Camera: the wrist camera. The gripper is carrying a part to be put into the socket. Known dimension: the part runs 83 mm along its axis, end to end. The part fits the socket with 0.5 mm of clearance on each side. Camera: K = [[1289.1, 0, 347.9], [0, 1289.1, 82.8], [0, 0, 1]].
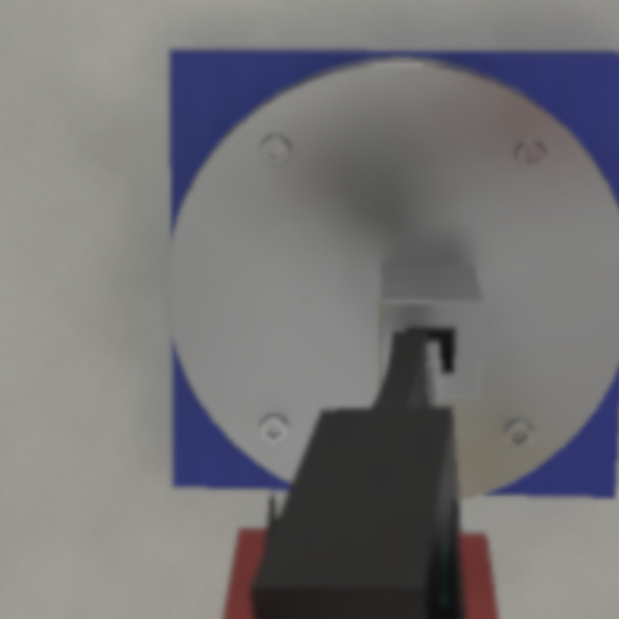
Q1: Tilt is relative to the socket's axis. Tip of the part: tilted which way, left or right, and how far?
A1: 7° to the right

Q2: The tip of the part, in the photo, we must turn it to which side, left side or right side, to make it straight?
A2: left

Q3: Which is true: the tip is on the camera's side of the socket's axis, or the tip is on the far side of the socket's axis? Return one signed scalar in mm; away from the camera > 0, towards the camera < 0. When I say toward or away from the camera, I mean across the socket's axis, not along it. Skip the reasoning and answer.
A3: -1

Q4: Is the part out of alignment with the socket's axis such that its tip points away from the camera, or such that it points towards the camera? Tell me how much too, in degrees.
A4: Away, 2 degrees

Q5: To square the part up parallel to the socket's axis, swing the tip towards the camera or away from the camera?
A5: Towards

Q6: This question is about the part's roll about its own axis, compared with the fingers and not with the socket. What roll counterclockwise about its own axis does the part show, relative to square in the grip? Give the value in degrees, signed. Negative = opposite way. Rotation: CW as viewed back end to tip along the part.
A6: +6
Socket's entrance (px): (430, 350)
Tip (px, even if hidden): (418, 360)
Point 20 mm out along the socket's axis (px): (436, 400)
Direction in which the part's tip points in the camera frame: [0.14, -0.16, 0.98]
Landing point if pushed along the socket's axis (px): (417, 346)
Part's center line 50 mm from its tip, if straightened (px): (431, 516)
